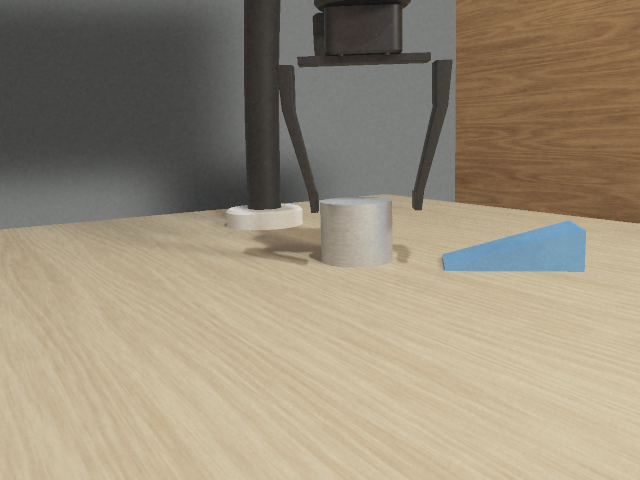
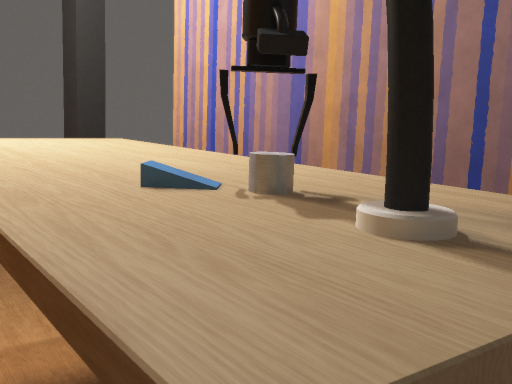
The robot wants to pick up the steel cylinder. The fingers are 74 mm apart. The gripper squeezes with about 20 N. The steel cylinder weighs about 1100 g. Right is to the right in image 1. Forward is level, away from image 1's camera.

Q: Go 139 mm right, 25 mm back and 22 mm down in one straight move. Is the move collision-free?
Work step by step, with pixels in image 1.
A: Path of the gripper's tip: [365, 210] to [554, 237]
Height above the table: 46 mm to 24 mm
After 10 mm, a finger hits the steel cylinder at [331, 204].
Answer: No.
